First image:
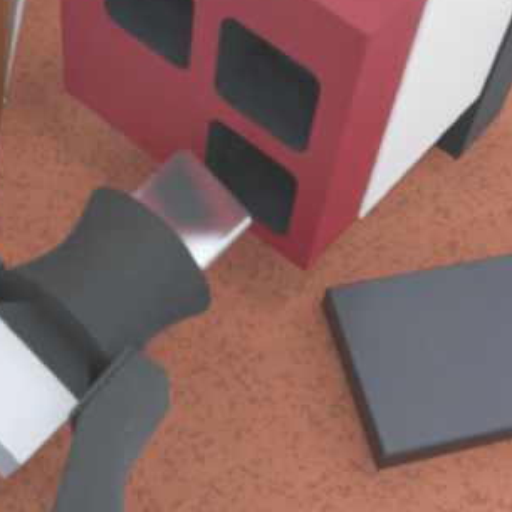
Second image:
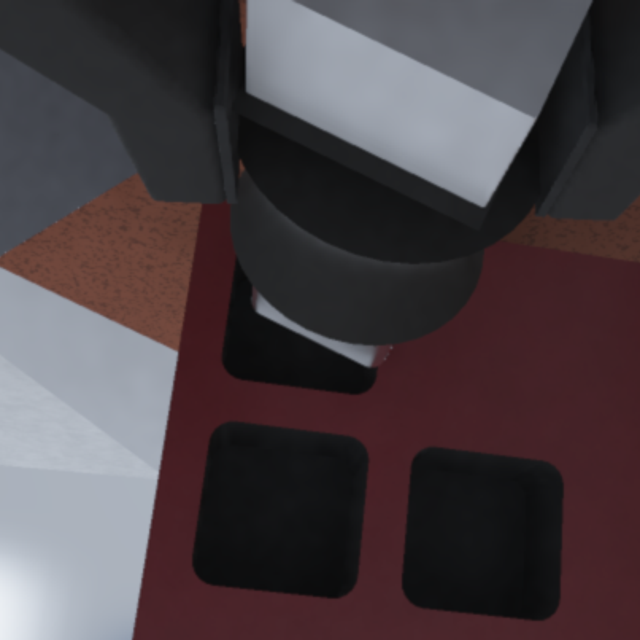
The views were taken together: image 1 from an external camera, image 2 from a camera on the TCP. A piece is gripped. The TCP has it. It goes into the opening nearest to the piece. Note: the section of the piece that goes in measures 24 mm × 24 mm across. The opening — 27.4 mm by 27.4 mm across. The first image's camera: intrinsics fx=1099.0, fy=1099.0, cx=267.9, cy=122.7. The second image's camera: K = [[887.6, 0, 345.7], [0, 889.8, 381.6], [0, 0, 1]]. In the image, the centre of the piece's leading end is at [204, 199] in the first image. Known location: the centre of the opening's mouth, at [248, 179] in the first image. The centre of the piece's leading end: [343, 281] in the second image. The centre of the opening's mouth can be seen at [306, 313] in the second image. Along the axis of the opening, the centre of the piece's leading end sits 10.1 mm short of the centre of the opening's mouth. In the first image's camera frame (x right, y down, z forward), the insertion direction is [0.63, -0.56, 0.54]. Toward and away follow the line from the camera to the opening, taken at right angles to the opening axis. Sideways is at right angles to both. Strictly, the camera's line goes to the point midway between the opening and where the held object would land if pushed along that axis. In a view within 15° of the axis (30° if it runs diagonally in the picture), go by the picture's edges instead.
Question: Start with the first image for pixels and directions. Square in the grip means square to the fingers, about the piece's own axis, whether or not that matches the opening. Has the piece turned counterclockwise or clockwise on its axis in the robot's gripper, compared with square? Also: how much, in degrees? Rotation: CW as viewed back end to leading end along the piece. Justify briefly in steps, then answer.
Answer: Across its leading end, its midline runs from [171, 164] to [237, 233]
Square in the fingers, that would run from [168, 175] to [241, 223]
So it's rolled about 24° clockwise
Answer: clockwise, 24°
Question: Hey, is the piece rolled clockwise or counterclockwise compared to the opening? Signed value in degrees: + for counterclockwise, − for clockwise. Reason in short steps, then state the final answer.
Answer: Across its leading end, its midline runs from [171, 164] to [237, 233]
Matched to the opening, that would run from [168, 172] to [241, 226]
So it's rolled about 20° clockwise
Answer: -20
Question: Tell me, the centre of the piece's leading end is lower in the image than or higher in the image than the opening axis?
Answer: higher
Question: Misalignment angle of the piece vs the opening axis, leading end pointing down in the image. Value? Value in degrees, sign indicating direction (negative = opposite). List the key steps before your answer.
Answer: Leading end at [204, 199]
50 mm back along its center line: [54, 340]
If it were straight, that would be at [51, 337]
The difference has a component of 3.5 px down in the image
At about 4.64 px/mm, that's 3.5 / 4.64 = 0.8 mm
Its back end leans asin(0.8 / 50) = 1° that way, so its leading end points up in the image
Answer: -1
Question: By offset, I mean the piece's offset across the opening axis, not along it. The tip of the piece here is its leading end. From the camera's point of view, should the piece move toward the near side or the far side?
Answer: Toward the near side.
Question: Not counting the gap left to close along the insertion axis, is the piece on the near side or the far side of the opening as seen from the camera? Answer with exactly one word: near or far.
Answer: far
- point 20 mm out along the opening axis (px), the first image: [193, 230]
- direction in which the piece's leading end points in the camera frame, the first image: [0.61, -0.57, 0.55]
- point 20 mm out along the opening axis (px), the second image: [317, 269]
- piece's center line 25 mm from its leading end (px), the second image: [363, 214]
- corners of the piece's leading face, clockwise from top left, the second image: [312, 197], [431, 256], [375, 369], [251, 308]
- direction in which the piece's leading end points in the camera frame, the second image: [-0.12, 0.27, 0.96]
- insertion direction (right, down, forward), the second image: [-0.13, 0.27, 0.95]
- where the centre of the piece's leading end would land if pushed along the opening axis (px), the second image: [335, 303]
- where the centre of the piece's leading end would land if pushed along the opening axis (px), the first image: [231, 174]
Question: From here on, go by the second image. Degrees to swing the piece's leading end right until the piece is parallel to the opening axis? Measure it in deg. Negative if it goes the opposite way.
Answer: -1
